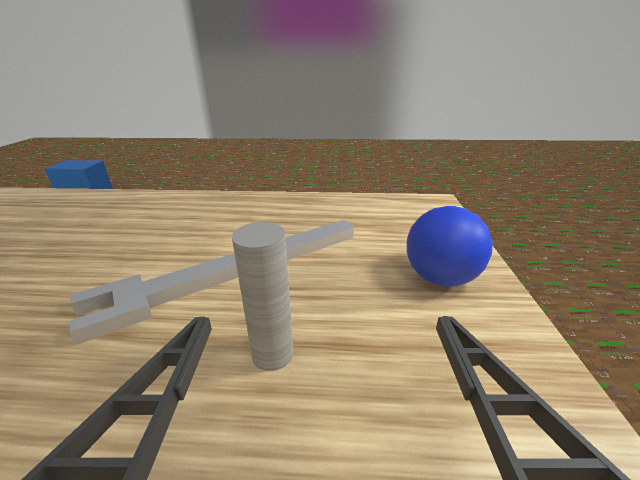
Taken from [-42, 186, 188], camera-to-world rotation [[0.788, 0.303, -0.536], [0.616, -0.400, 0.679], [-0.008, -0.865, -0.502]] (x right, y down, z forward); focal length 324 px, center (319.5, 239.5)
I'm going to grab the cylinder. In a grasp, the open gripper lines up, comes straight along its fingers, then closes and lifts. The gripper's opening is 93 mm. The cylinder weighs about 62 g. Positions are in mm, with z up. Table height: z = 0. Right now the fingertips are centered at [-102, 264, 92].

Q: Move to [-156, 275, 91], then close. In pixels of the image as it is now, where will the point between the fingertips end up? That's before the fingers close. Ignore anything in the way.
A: [255, 265]

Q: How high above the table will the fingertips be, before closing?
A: 91 mm

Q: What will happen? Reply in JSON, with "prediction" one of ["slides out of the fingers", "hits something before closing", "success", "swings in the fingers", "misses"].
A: {"prediction": "misses"}

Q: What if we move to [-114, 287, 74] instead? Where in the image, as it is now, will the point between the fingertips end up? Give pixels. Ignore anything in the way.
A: [332, 311]

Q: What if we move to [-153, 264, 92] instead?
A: [241, 277]
